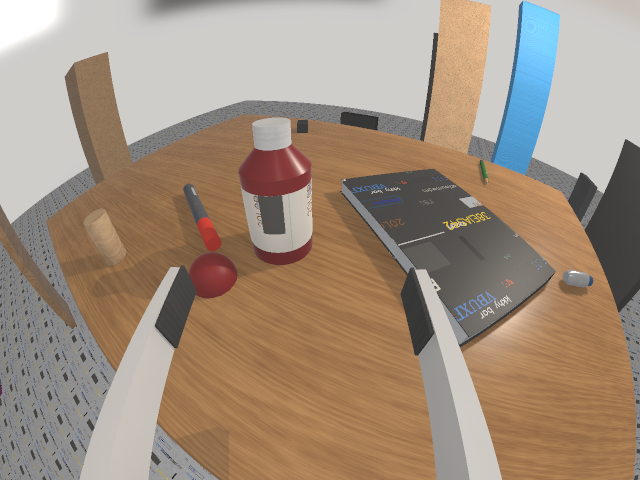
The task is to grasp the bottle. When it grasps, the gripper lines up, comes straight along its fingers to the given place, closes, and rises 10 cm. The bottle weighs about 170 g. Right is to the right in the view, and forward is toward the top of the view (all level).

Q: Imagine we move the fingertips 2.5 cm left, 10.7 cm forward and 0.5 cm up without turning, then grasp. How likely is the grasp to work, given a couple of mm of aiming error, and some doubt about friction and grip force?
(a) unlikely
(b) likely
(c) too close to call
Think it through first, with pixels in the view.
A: Open fingertips: (213, 166) and (335, 163)
Their height above the table: 8.6 cm
Way in: clear.
The fingers overlap it by 2.1 cm from their tips.
Width at the pads: 5.4 cm
Once gripped, the pads press on it about 15° from head-on.
Weight: about 170 g
Center of mass: (277, 200)
The pads can hold that.
Answer: b

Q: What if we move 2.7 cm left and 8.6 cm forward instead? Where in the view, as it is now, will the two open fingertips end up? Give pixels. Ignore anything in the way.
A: (203, 186) and (333, 182)

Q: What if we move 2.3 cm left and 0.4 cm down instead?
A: (155, 280) and (351, 287)

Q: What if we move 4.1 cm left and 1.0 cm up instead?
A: (117, 259) and (306, 266)

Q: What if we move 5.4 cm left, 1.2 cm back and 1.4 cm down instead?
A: (113, 306) and (278, 324)

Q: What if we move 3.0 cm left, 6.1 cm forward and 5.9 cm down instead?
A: (208, 267) and (328, 270)

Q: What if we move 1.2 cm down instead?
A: (199, 294) and (398, 297)

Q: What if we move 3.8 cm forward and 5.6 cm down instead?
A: (236, 289) and (372, 291)

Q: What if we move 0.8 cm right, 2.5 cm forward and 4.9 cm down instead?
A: (241, 299) and (388, 299)
